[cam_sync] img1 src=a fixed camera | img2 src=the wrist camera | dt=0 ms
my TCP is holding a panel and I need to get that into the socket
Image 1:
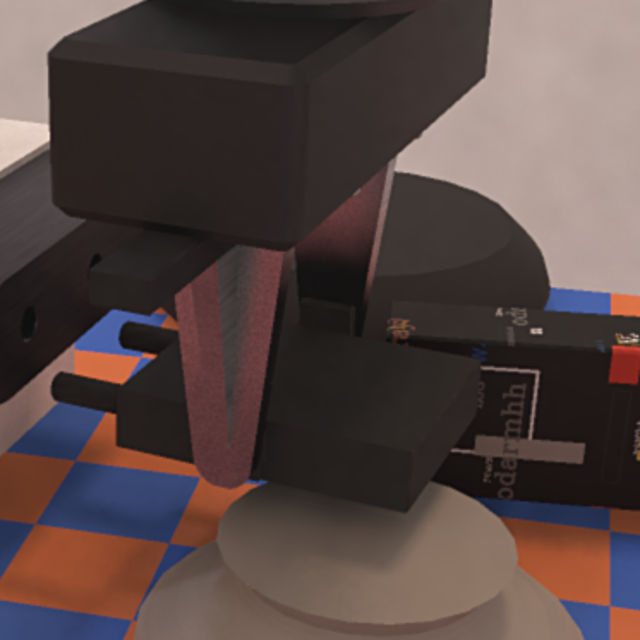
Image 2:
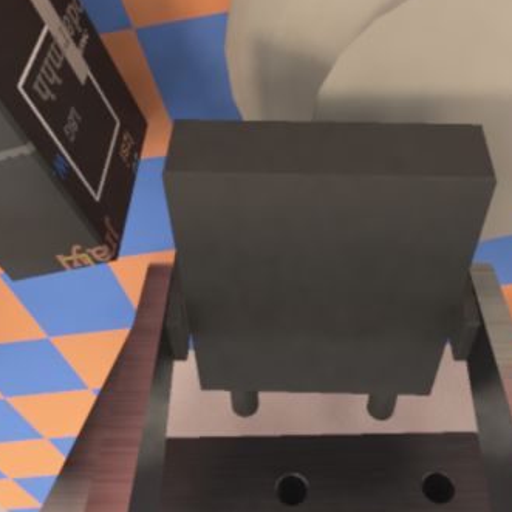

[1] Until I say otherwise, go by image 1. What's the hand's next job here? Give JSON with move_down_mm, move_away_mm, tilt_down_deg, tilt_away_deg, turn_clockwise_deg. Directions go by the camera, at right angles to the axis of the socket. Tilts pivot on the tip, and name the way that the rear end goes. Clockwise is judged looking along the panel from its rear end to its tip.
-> {"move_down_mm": -11.0, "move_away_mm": -16.1, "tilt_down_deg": -1, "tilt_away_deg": 3, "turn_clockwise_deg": -1}
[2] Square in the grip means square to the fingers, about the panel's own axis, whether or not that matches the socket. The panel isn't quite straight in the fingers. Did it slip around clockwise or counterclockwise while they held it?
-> It slipped around clockwise, 2 degrees.
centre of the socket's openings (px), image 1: (63, 295)
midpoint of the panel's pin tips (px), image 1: (91, 359)
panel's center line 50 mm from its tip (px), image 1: (335, 409)
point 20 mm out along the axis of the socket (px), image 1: (163, 312)
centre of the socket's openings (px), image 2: (364, 488)
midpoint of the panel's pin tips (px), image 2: (312, 407)
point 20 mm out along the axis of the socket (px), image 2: (369, 441)
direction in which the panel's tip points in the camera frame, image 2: [0.00, 0.67, 0.74]
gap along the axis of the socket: 0.9 mm
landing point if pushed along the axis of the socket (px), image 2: (312, 410)
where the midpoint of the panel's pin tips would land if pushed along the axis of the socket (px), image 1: (86, 358)
